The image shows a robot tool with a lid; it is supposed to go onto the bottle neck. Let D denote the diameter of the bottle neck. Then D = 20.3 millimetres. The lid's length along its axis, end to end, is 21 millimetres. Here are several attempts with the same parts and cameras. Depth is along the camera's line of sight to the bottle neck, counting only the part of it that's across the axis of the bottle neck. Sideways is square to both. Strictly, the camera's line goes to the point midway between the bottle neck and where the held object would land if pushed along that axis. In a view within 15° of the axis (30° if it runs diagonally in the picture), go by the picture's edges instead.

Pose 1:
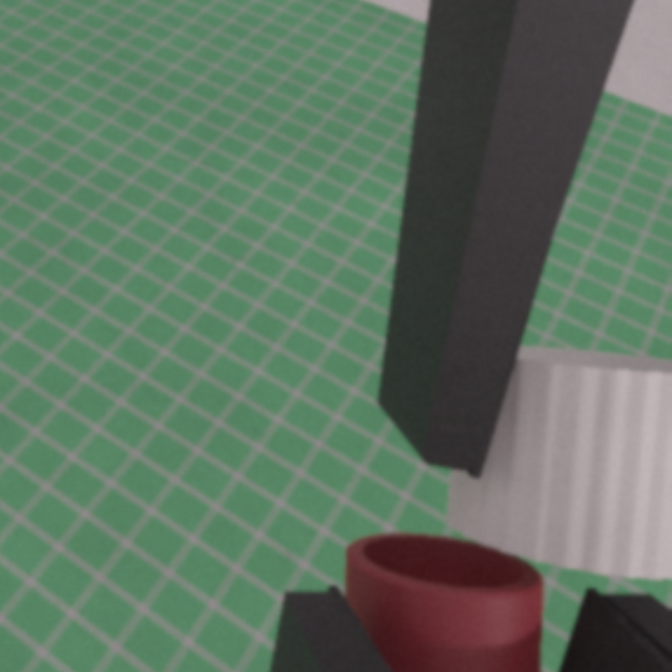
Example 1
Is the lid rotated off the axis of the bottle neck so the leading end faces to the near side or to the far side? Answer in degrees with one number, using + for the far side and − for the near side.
-3
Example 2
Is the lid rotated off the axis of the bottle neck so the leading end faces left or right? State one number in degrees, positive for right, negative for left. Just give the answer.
-3
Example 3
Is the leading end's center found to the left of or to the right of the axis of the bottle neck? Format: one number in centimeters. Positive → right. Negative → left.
1.2
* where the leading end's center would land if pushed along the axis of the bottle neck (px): x=567, y=563

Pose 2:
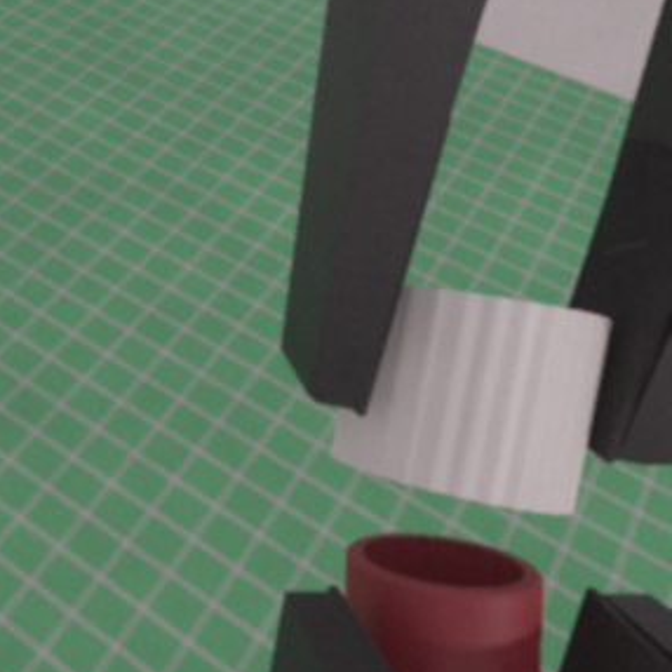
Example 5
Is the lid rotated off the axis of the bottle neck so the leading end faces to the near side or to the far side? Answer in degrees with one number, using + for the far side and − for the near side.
-8
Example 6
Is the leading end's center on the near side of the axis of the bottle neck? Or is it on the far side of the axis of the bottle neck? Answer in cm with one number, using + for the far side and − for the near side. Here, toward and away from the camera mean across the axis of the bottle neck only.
0.0
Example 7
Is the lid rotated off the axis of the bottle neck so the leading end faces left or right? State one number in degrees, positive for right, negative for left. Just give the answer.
-8
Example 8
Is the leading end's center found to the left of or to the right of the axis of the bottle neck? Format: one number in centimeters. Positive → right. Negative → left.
0.0
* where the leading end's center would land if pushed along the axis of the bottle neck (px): x=442, y=560

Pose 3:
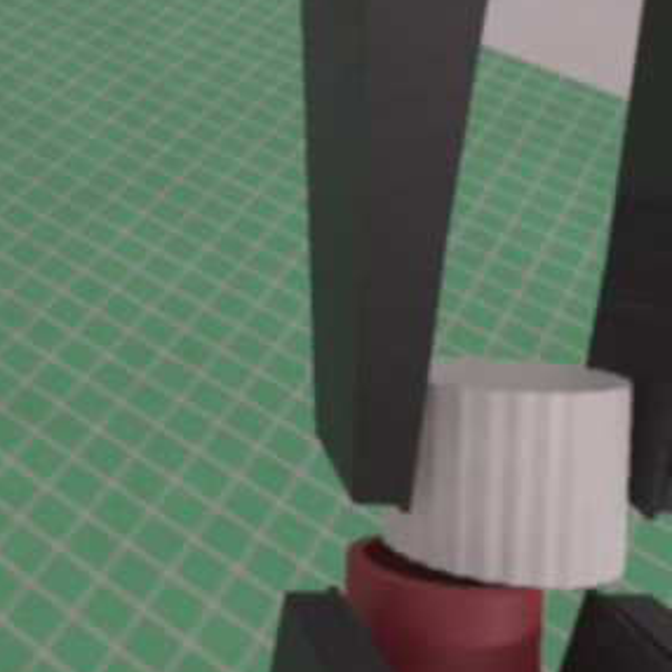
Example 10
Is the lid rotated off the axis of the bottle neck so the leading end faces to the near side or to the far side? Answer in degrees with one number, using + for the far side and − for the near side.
1
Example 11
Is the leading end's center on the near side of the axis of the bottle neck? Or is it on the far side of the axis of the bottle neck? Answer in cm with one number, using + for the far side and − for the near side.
0.7
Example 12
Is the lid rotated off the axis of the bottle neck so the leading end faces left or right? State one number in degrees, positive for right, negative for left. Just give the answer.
0
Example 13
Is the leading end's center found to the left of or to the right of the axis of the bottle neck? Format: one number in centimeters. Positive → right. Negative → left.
0.6
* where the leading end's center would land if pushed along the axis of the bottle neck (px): x=495, y=549

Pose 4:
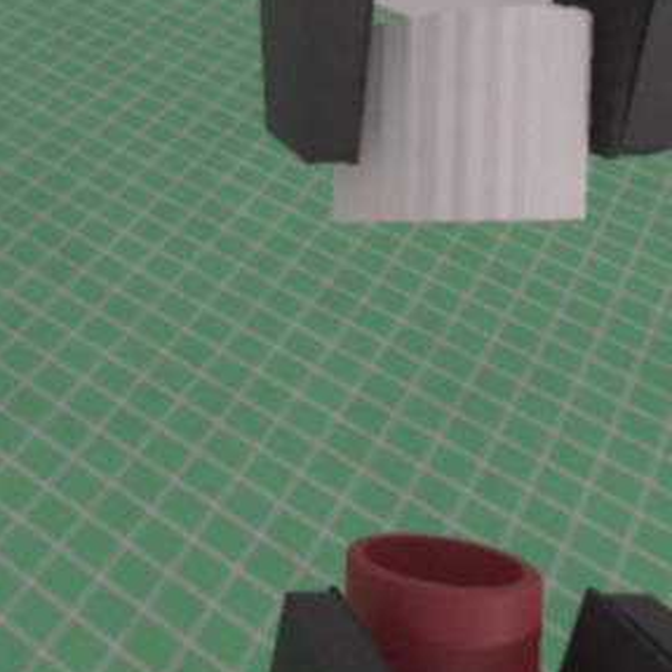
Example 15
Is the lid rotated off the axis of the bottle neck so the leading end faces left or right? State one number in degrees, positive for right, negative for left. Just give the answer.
0
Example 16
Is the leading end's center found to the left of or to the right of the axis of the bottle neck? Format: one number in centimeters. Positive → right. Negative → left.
0.0
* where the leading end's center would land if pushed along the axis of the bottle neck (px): x=441, y=560

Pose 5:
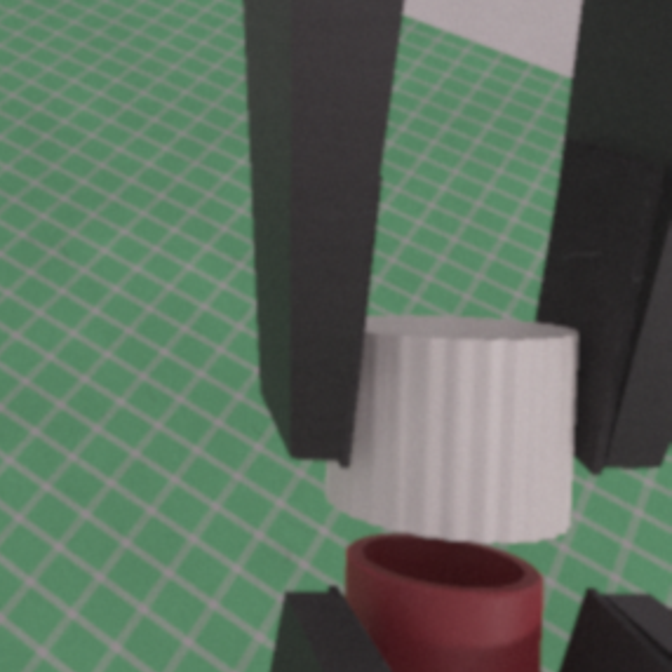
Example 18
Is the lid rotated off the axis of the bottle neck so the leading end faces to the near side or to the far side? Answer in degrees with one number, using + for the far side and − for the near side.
0
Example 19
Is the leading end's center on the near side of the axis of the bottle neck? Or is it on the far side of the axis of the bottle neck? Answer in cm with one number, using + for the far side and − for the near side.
0.0
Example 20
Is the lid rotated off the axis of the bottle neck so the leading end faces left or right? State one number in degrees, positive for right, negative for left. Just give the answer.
0
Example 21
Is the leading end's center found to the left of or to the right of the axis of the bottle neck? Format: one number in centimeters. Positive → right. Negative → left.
0.0
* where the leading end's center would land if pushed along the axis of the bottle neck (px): x=439, y=559

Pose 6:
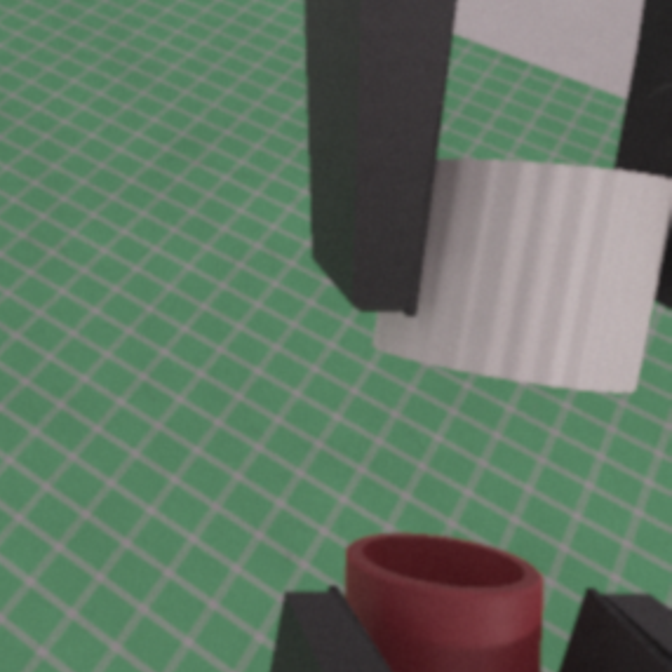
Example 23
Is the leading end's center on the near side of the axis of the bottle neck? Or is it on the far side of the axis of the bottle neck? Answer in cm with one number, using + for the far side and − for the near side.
-0.3
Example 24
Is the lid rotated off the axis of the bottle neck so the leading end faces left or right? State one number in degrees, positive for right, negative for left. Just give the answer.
-7
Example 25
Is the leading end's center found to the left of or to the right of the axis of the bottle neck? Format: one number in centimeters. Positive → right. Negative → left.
0.5
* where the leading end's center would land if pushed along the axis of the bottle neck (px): x=488, y=576
